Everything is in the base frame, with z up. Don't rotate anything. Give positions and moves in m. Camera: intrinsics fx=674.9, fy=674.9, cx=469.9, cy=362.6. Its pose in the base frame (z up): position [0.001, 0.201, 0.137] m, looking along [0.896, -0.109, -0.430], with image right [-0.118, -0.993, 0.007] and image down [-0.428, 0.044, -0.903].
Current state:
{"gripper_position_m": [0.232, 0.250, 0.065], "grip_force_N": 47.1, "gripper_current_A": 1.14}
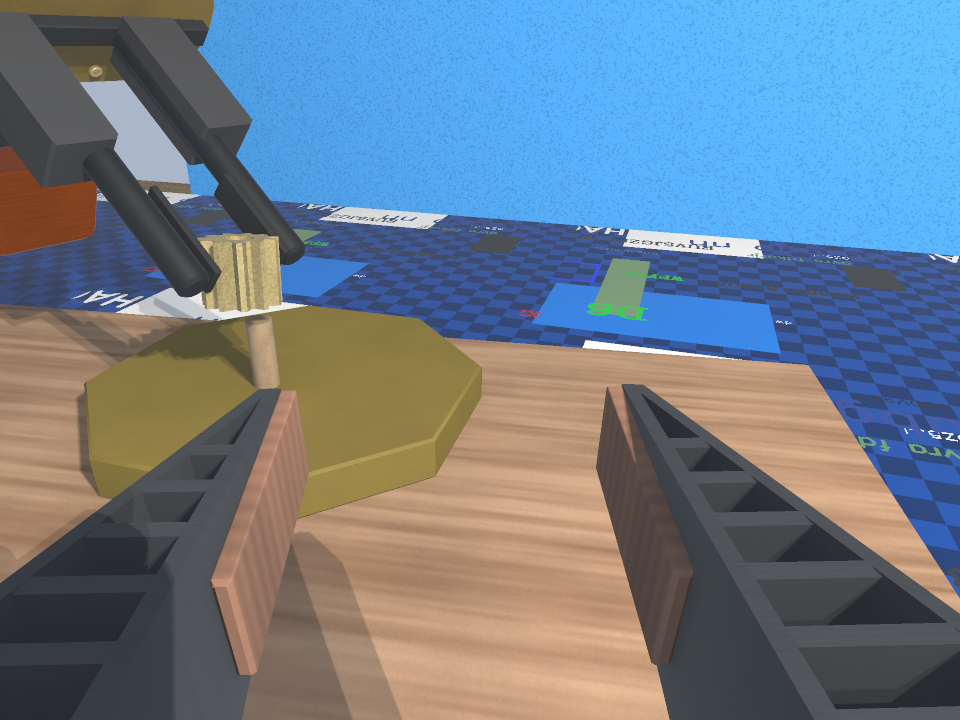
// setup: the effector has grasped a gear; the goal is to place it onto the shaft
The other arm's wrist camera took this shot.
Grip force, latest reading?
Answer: 47.1 N
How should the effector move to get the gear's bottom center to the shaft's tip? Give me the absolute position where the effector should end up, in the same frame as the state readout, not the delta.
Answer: [0.241, 0.248, 0.055]
